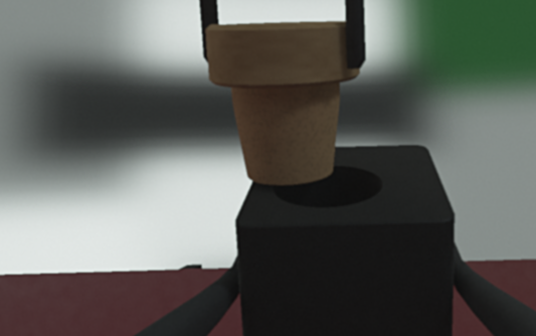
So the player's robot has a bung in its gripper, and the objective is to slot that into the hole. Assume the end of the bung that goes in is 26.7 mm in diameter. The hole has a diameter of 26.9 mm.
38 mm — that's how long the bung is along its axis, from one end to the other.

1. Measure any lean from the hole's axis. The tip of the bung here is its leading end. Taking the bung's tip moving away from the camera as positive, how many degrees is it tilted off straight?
-4.8°
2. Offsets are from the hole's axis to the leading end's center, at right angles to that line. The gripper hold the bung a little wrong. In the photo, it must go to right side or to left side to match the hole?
Right side
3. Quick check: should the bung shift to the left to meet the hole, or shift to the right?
It should shift to the right.
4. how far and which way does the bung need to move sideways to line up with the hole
9.4 mm right
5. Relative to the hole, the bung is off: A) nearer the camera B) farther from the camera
B
